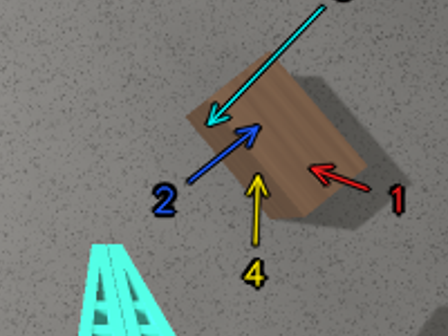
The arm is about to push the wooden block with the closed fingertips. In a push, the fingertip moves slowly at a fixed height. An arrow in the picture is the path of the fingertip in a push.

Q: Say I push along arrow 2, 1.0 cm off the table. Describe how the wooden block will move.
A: It slides, and turns clockwise by about 20° (seen from above).
